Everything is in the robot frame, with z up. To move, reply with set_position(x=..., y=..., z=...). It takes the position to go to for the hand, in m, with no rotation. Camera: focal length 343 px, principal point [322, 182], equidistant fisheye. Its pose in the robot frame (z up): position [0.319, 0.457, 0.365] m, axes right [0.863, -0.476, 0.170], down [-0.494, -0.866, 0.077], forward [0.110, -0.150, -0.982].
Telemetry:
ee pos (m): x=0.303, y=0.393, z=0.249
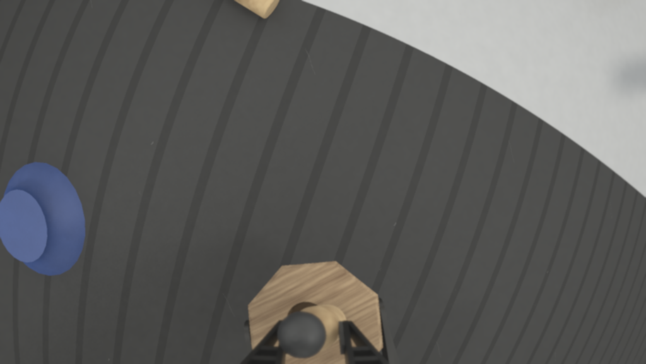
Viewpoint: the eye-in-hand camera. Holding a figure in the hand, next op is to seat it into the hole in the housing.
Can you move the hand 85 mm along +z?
set_position(x=0.303, y=0.393, z=0.334)
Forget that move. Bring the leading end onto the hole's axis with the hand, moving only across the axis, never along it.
set_position(x=0.295, y=0.398, z=0.247)
